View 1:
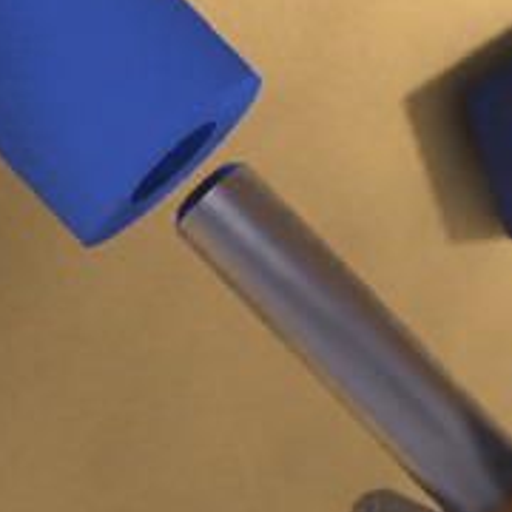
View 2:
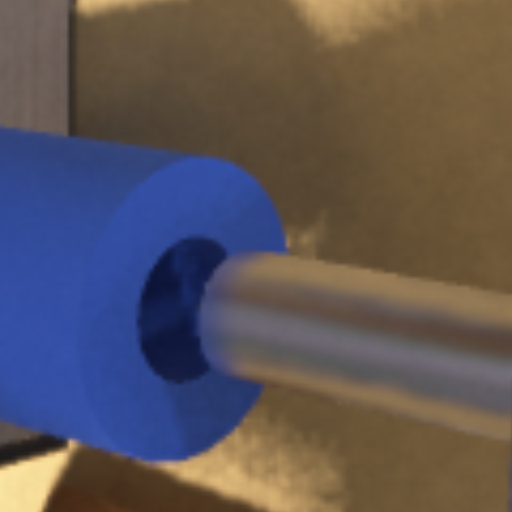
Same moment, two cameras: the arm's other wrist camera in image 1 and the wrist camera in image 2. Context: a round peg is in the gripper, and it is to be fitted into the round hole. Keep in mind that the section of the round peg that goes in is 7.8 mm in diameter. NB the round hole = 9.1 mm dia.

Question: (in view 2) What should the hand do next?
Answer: It's lined up and straight, so push it straight in.
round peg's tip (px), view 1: [202, 188]
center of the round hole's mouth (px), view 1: [173, 162]
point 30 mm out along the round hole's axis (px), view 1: [443, 445]
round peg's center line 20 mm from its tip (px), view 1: [382, 374]
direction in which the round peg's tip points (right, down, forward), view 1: [-0.69, -0.72, 0.07]
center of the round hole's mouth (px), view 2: [189, 309]
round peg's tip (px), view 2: [230, 310]
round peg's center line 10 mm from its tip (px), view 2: [358, 336]
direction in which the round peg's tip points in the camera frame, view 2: [-0.79, -0.07, 0.61]
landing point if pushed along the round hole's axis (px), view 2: [194, 303]
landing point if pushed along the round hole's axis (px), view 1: [176, 161]
